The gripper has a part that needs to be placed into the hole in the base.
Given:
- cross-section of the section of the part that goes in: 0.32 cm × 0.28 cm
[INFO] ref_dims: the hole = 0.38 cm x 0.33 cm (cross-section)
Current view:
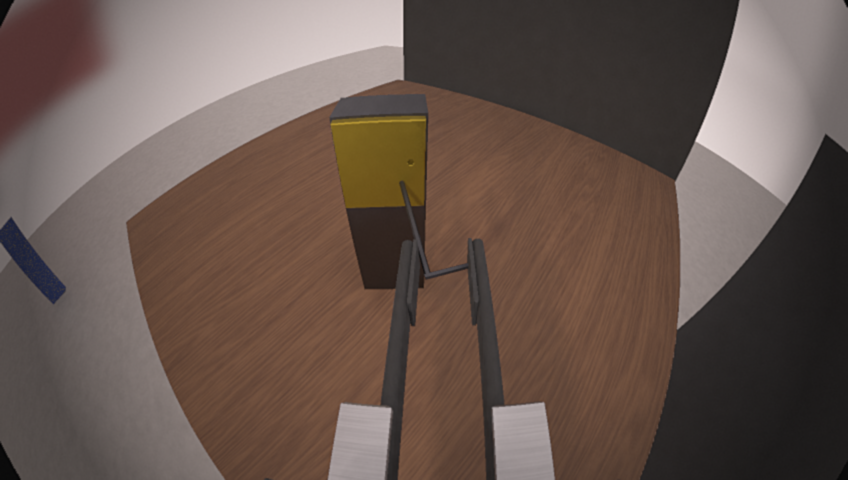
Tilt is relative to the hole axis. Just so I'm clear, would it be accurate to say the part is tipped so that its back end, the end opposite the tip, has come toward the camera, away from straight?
No

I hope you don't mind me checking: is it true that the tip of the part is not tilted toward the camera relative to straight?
No

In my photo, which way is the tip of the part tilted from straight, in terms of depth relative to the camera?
Toward the camera

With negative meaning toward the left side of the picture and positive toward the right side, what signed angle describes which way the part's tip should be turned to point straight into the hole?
+12°

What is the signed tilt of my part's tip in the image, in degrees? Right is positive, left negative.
-12°

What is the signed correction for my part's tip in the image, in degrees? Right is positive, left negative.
12°

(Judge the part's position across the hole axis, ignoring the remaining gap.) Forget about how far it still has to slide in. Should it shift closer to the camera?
Yes

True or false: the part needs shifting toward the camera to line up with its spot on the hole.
True

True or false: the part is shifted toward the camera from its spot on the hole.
False

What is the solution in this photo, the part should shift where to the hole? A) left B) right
B

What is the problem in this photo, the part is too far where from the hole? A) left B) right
A

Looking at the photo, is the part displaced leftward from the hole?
Yes
